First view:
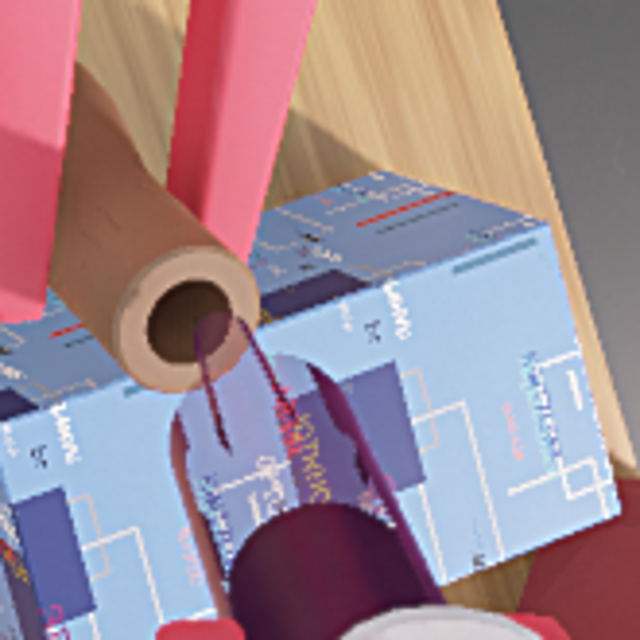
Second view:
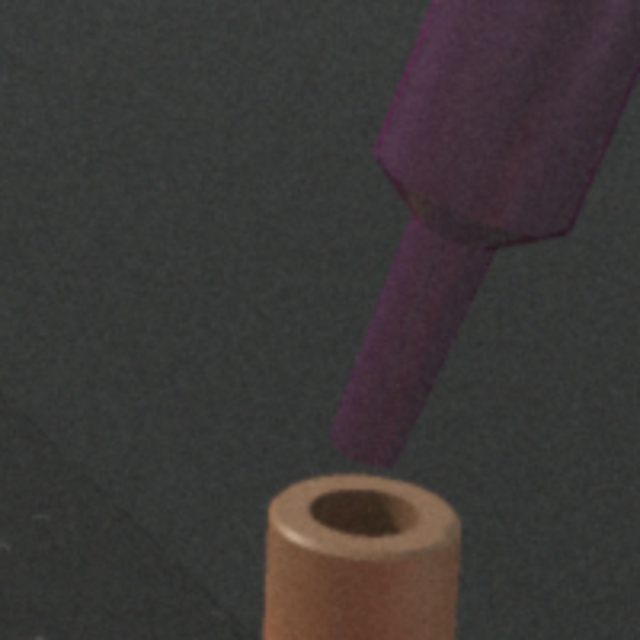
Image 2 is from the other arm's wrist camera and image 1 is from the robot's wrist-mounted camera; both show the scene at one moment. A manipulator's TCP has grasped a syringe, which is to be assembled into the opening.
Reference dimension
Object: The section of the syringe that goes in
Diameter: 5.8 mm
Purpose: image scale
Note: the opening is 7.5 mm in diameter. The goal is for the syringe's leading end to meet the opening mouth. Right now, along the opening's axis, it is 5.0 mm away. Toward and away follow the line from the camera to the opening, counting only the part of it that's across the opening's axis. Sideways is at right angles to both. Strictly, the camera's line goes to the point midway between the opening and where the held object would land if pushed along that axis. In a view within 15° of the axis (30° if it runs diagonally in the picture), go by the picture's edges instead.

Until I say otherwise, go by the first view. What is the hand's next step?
Swing the syringe's back end 9° right and 16° to the far side, pivoting on its tip. Move the syringe 0.9 mm left. Then guide it straight in.
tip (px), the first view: (222, 340)
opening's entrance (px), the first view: (189, 322)
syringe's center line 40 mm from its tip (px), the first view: (313, 570)
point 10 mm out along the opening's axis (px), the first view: (244, 378)
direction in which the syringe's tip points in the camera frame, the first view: [-0.03, -0.21, 0.98]
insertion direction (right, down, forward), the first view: [-0.32, -0.29, 0.90]
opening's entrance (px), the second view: (364, 512)
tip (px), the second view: (363, 449)
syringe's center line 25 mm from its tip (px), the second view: (503, 114)
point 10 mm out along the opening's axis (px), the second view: (371, 374)
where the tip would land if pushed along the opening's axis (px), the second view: (360, 517)
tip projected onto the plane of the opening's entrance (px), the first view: (195, 313)
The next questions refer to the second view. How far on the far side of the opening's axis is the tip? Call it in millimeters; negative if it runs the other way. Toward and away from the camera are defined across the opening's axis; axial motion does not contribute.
-0.8
